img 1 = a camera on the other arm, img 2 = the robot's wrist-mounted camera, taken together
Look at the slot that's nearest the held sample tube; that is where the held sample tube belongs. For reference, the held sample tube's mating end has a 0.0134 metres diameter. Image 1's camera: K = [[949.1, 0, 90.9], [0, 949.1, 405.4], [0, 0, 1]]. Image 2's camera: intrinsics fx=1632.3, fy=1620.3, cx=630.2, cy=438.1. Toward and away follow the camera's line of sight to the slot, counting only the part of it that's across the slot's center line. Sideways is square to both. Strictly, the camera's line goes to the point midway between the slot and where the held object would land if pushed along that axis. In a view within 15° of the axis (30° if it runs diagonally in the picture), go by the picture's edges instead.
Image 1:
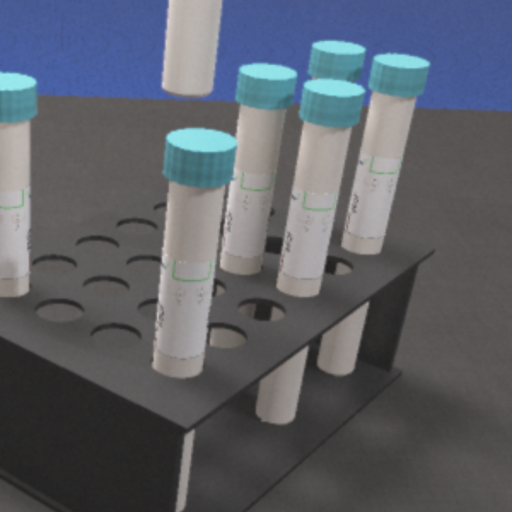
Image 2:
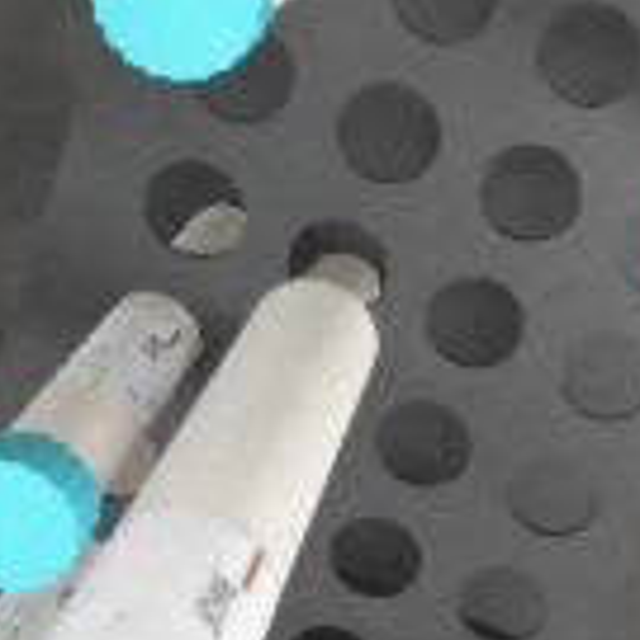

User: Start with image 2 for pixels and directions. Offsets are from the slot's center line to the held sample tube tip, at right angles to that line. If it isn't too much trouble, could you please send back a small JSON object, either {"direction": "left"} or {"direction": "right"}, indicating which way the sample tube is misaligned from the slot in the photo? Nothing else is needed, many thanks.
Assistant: {"direction": "right"}

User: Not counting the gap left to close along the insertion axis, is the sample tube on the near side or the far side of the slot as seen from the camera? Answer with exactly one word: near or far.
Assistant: far

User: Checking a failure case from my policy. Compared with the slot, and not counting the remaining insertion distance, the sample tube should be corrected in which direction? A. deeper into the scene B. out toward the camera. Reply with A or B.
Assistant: B

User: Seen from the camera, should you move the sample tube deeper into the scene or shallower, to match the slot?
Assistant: Shallower
